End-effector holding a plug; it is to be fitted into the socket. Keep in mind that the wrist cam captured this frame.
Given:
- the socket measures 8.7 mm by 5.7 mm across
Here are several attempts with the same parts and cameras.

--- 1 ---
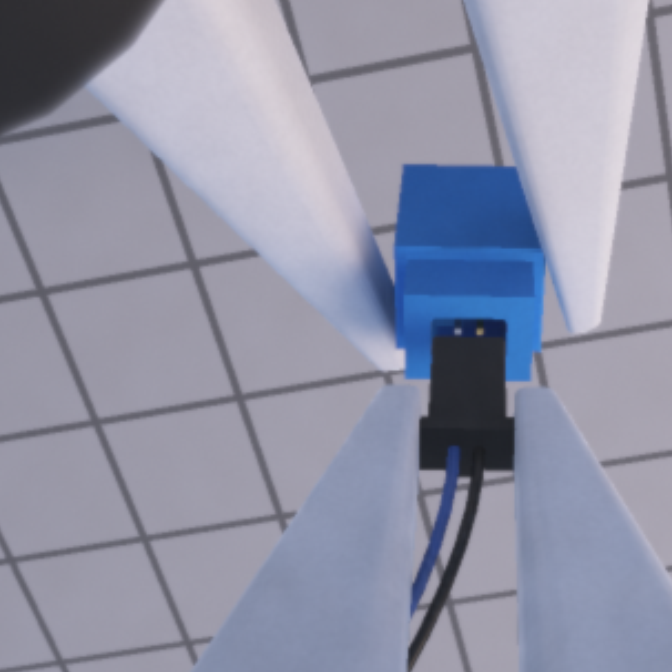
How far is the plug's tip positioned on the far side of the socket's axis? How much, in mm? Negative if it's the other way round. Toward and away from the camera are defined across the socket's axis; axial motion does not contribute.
-0.3
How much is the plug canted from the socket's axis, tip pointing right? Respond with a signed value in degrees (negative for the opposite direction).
0.0
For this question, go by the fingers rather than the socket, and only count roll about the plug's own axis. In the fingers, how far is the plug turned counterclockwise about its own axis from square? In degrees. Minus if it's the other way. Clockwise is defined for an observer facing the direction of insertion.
0.0
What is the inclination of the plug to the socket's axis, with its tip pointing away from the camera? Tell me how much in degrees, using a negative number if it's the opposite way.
0.0
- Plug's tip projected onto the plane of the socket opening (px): (468, 337)

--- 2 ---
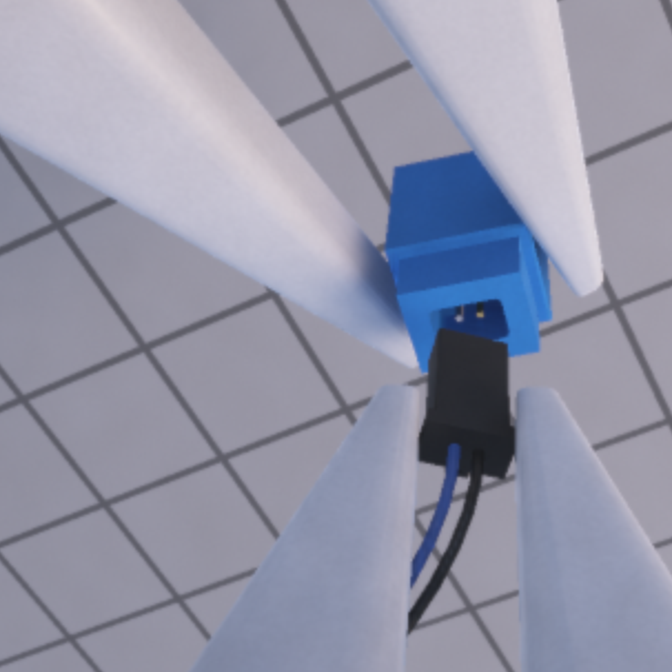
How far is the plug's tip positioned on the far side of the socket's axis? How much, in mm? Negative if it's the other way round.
-1.8
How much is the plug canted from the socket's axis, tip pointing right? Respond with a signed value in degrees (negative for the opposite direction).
0.0
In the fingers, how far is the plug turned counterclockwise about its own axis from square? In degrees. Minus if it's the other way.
-14.7
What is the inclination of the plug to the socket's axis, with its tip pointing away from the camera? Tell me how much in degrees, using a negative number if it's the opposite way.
0.0
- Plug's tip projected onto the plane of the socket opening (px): (468, 311)

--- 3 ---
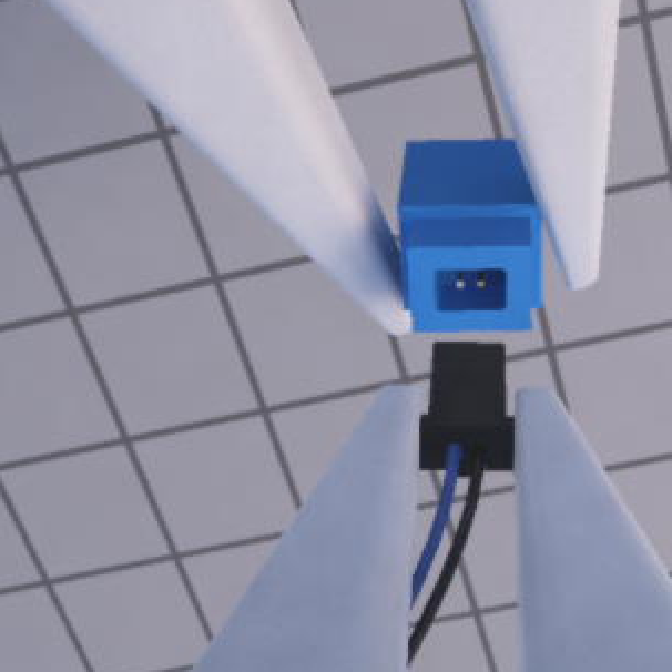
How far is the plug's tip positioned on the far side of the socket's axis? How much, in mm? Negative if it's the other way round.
1.8
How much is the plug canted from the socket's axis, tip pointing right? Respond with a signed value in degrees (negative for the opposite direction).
0.0
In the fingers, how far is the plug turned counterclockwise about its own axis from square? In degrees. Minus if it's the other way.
0.0
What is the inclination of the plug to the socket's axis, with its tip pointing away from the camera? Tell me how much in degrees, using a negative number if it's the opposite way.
0.0
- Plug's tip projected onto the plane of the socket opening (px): (470, 303)

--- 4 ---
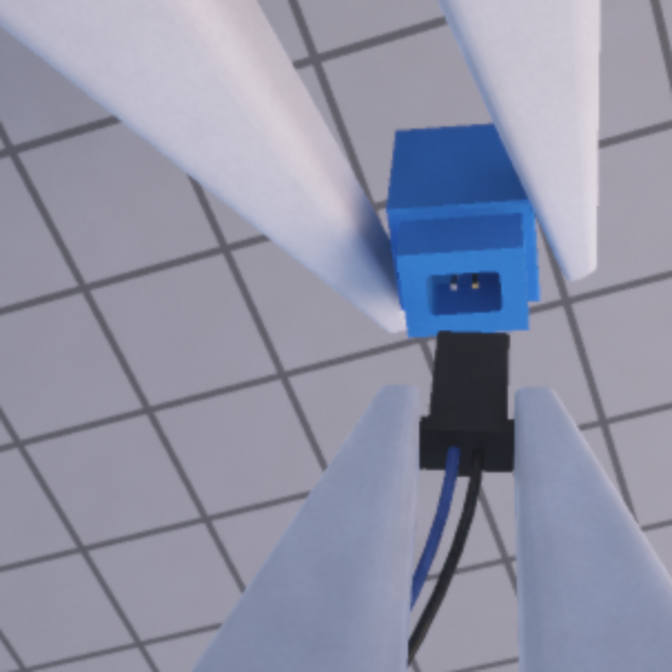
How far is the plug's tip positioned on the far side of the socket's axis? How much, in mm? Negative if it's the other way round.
0.6
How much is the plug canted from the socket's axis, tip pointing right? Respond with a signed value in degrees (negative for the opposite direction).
1.9
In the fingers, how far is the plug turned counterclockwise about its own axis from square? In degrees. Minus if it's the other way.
0.0
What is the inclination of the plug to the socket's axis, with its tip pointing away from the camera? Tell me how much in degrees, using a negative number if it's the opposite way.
-2.0
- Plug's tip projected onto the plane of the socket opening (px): (473, 298)
